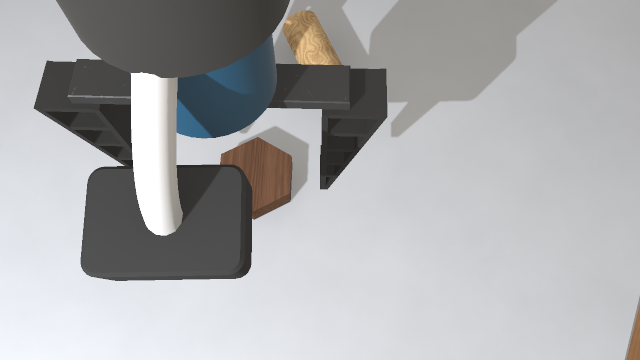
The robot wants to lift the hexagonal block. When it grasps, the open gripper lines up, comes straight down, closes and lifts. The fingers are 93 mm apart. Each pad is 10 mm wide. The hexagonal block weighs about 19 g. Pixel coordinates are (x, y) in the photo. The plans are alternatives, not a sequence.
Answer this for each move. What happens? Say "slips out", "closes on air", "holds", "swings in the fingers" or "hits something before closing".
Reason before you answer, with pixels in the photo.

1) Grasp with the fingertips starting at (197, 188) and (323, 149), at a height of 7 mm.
Way in: clear.
The fingers overlap it by 8 mm from their tips.
Width at the pads: 53 mm
Once gripped, the pads press on it about 10° from head-on.
Weight: about 19 g
Center of mass: (255, 177), 6 mm horizontally from the middle of where it's gripped
The pads can hold that.
Answer: holds

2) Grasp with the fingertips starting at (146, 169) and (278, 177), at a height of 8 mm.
Way in: a finger hits the hexagonal block at (278, 166).
Answer: hits something before closing

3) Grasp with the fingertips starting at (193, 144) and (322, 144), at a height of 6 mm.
Way in: clear.
The fingers overlap it by 9 mm from their tips.
They meet a corner or a slope.
That's too steep for friction to hold.
Answer: slips out

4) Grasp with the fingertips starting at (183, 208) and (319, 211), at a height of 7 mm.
Way in: clear.
The fingers overlap it by 8 mm from their tips.
They meet a corner or a slope.
That's too steep for friction to hold.
Answer: slips out

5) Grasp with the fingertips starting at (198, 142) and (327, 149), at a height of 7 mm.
Way in: clear.
The fingers overlap it by 8 mm from their tips.
They meet a corner or a slope.
That's too steep for friction to hold.
Answer: slips out
